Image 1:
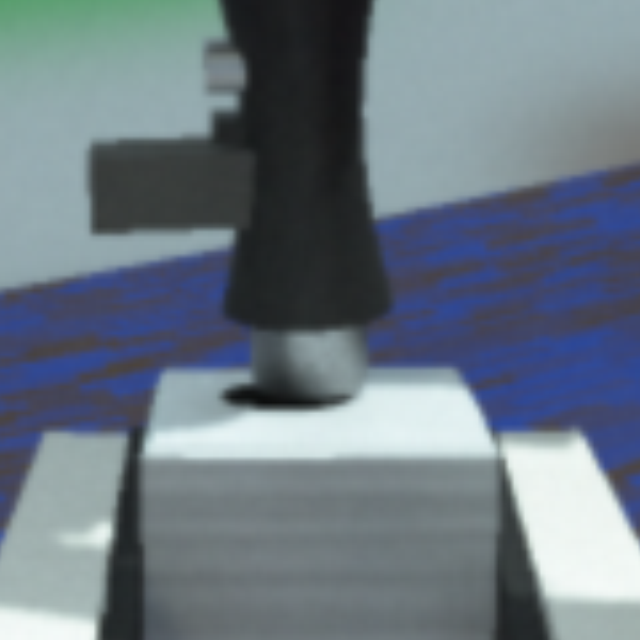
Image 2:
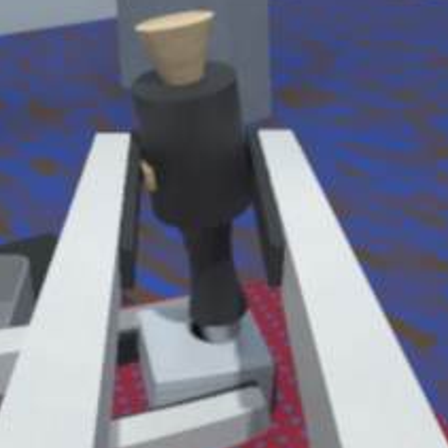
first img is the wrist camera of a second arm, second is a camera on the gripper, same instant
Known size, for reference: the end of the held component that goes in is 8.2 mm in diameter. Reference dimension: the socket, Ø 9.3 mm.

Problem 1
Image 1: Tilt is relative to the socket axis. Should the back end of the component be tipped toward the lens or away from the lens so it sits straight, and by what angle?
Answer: Away from the lens, 7.5°

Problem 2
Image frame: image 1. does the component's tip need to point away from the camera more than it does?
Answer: no

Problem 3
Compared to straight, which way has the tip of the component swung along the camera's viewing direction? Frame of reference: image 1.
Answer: Away from the camera

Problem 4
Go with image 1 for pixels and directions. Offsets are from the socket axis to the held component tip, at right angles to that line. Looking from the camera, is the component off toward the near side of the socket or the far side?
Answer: Far side

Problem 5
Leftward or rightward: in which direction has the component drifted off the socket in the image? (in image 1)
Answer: Rightward

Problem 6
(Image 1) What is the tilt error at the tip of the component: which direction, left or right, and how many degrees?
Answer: Right, 2.1°
